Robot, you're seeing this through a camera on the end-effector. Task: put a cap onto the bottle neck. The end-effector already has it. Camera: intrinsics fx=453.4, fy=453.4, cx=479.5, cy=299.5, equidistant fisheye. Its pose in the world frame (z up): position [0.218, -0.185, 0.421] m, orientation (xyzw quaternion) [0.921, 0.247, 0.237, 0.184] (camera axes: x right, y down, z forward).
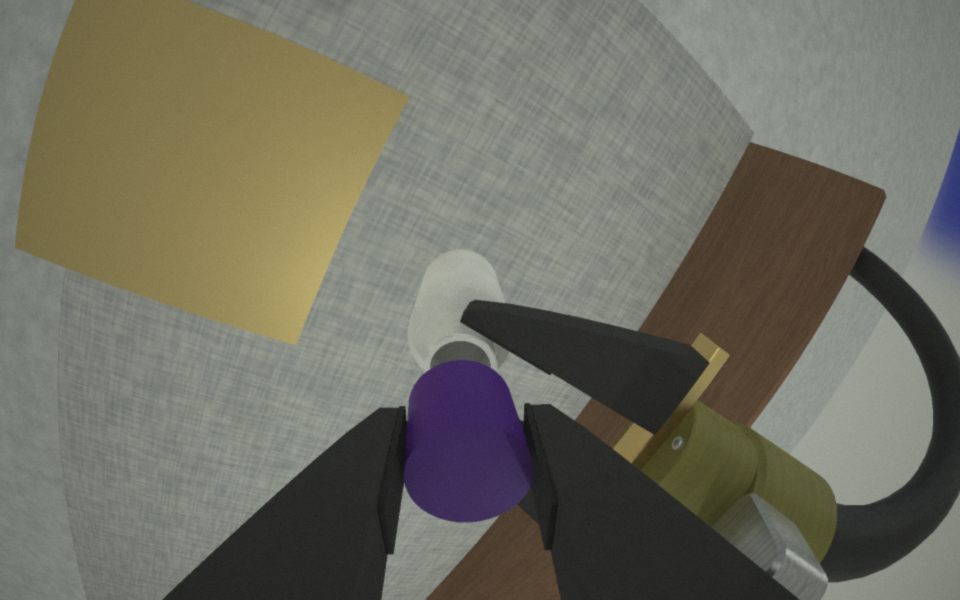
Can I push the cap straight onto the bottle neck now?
No. Swing the cap's tail end 3.5° to the left, pivoting on its leading end. Shift the cap 2.3 mm further from the camera. Then guide it straight on.
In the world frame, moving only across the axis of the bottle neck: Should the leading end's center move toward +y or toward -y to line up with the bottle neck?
-y
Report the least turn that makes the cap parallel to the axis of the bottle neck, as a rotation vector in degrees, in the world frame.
[1, -3, 0]
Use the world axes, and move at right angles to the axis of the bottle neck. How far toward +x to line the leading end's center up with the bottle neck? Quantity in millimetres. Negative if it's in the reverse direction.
1.2
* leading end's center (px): [460, 405]
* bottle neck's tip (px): [460, 369]
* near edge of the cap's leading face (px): [460, 359]
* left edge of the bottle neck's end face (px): [424, 369]
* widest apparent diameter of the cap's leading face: 103 px
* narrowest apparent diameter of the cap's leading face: 87 px
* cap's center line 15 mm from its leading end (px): [464, 438]
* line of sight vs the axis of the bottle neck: 25.6°
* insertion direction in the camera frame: [-0.04, -0.29, 0.96]
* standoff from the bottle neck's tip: 27.3 mm
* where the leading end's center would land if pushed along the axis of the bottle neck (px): [460, 362]
